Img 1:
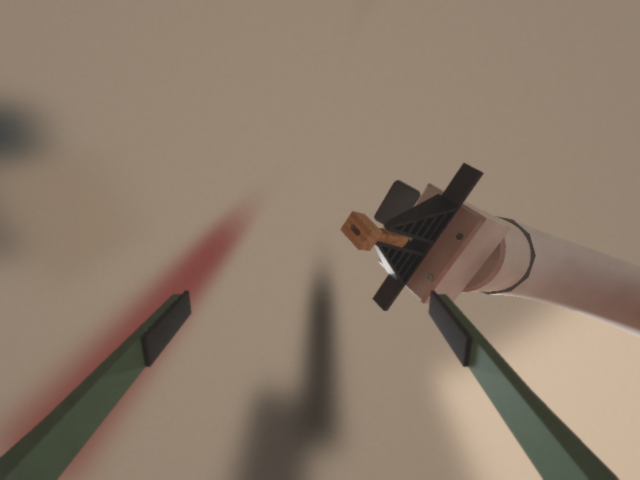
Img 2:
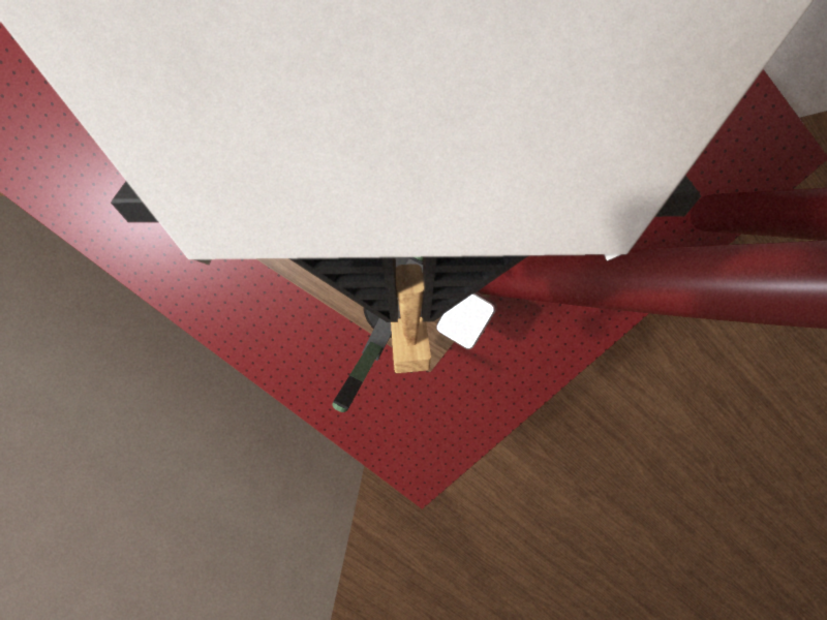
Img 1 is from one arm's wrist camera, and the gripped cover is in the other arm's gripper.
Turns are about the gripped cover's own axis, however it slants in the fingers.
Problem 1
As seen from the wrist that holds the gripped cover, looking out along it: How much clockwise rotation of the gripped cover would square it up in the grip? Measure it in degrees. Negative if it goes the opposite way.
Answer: 5
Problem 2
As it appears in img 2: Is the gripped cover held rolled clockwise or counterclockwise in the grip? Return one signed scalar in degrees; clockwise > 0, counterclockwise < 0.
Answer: -5
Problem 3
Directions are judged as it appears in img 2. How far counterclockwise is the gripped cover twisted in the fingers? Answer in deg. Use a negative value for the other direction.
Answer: 5
